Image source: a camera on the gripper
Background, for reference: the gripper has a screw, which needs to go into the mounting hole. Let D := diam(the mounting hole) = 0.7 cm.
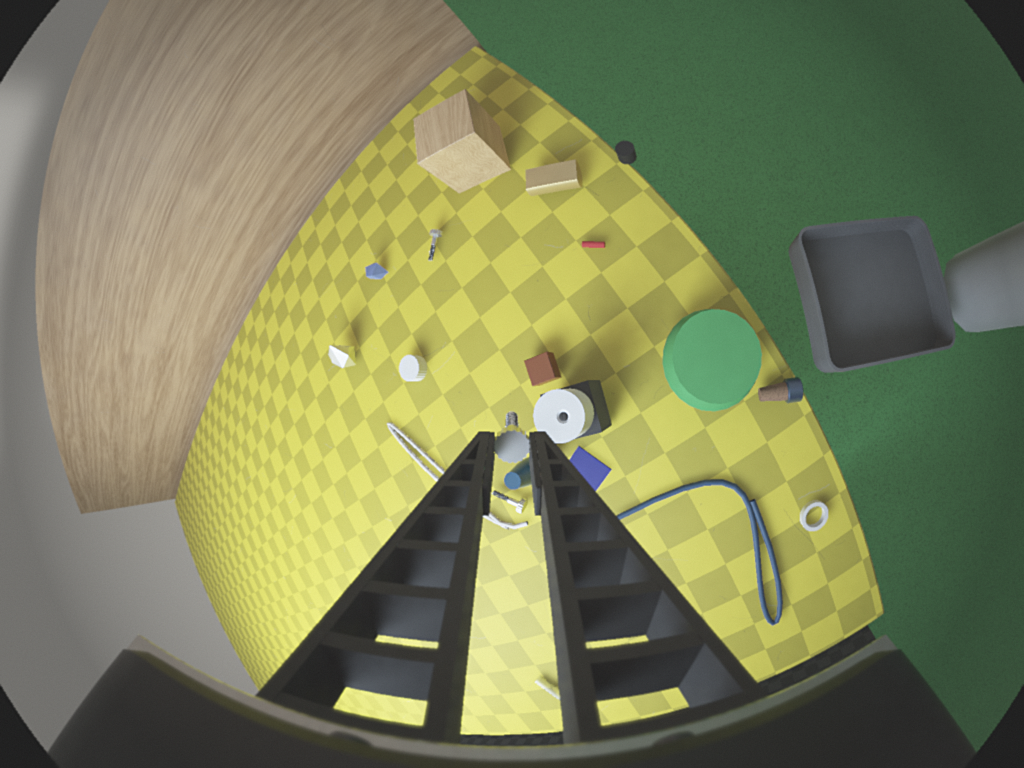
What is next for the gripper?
Tilt the screw's tail end 21° up in the image and 21° farther from the camera, pivoting on its tip. Move the screw 7.2 mm down in the image and 2.3 mm farther from the camera. Then guide it straight in.

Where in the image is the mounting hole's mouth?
(563, 416)

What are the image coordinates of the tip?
(511, 416)

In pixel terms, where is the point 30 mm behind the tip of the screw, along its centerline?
(511, 442)

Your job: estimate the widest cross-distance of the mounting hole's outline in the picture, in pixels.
10 px

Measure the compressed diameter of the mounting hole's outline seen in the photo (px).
10 px

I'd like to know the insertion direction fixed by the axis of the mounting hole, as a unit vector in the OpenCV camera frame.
[0.43, -0.01, 0.90]

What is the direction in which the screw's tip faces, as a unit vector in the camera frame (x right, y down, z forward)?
[0.00, -0.26, 0.97]

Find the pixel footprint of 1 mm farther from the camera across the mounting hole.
1.4

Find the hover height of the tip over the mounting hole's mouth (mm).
82.4 mm

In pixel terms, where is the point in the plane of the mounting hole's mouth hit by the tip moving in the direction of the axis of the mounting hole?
(563, 405)

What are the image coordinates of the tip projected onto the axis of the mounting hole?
(511, 432)
